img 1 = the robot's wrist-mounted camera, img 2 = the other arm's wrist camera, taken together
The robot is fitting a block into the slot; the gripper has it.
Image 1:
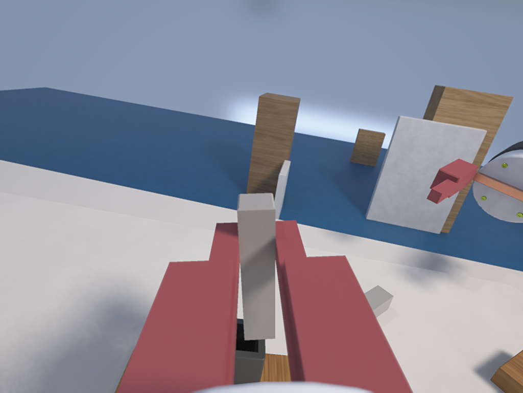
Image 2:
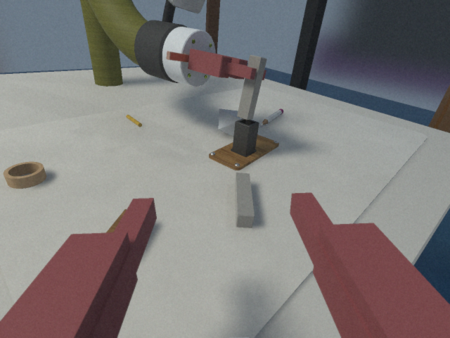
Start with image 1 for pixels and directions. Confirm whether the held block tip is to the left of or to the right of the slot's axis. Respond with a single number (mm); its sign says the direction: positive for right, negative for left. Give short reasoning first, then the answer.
Lower end at [259, 327], slot at [242, 336]
Gap along the axis ≈ 7.2 mm
Pushed straight in, it lands at [257, 337]
Its miss has a component of 14.7 px right
Scale that way ≈ 1.94 px/mm
Offset = 14.7 / 1.94 = 7.6 mm
Answer: 7.6

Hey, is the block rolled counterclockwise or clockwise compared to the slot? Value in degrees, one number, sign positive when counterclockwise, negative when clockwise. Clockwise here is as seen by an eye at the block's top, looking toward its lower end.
2

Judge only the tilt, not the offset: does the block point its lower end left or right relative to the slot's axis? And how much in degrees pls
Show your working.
Lower end at [259, 327]
50 mm back along its center line: [257, 244]
If it were straight, that would be at [275, 246]
The difference has a component of 18.1 px left
At about 2.3 px/mm, that's 18.1 / 2.3 = 7.9 mm
Its top leans asin(7.9 / 50) = 9° that way, so its lower end points right
Answer: right, 9 degrees
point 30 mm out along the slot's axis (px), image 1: [250, 292]
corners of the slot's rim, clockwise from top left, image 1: [228, 322], [258, 325], [258, 352], [225, 349]
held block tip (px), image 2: [244, 117]
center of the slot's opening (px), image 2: [247, 122]
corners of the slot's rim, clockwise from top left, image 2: [238, 121], [245, 118], [256, 122], [249, 125]
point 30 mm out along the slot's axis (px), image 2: [250, 98]
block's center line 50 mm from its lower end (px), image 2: [254, 76]
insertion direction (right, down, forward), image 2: [-0.09, 0.85, 0.52]
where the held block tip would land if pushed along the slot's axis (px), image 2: [244, 123]

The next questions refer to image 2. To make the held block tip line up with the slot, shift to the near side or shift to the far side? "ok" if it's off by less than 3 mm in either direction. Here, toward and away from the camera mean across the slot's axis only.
far side

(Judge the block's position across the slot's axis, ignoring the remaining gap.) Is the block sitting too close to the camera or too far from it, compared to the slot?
Too close
